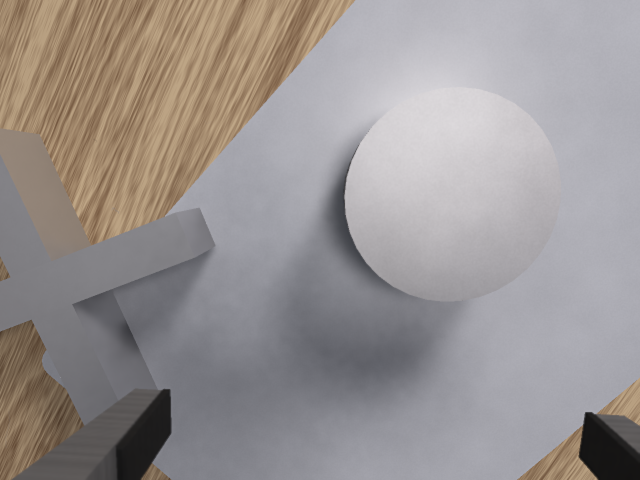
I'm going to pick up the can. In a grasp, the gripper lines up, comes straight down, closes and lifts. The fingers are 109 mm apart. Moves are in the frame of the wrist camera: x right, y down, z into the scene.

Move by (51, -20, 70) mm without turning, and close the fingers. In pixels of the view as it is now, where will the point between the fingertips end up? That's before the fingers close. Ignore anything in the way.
(466, 304)

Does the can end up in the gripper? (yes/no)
no

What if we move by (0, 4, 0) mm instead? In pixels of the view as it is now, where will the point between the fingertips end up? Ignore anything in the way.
(372, 438)

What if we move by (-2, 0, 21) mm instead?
(356, 392)

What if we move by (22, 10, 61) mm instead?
(406, 379)

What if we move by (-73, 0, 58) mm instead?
(175, 358)

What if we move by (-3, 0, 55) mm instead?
(347, 360)

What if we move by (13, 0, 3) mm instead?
(416, 417)
